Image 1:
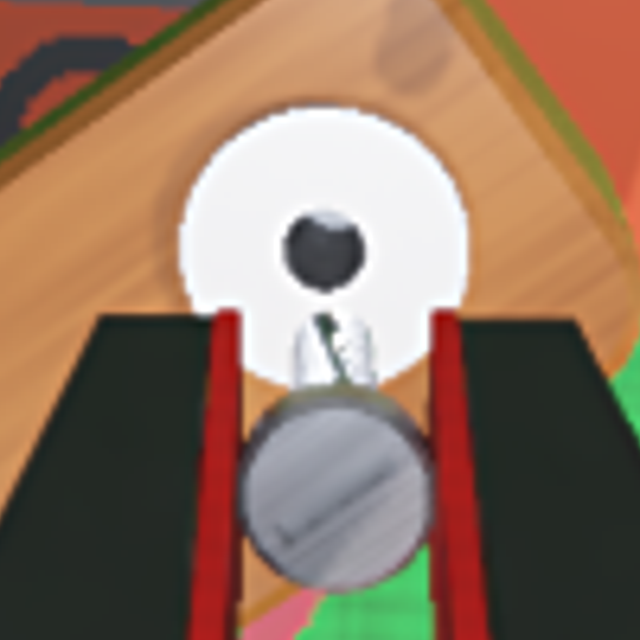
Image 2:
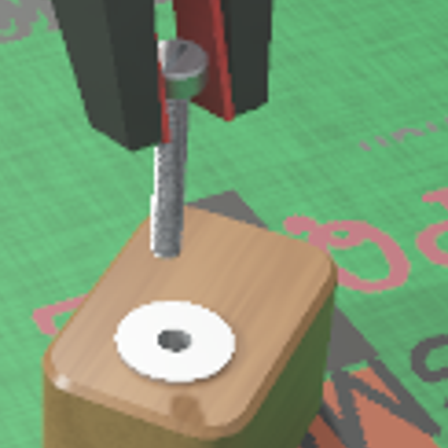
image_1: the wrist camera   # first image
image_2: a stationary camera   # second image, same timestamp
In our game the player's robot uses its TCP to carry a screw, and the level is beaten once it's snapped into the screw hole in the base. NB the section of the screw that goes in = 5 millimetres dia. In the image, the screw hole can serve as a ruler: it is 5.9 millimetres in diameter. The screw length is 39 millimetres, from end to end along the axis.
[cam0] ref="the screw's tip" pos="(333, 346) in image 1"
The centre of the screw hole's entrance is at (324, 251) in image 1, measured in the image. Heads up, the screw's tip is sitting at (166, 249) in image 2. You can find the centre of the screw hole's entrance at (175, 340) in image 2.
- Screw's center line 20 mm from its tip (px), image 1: (334, 413)
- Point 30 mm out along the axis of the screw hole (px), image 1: (302, 352)
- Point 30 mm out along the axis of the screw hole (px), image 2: (185, 198)
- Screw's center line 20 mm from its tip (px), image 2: (171, 155)
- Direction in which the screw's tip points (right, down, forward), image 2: [0.07, 0.74, 0.67]
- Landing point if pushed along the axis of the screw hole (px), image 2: (160, 333)
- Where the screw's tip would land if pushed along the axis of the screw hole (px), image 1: (343, 285)
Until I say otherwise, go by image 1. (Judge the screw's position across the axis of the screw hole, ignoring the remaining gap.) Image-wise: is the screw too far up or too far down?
Too far down
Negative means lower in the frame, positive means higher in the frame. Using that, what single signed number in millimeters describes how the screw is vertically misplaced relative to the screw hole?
-2.3 mm
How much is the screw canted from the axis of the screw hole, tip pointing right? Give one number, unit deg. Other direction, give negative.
-2
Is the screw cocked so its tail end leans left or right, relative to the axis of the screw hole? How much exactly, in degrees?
2° right
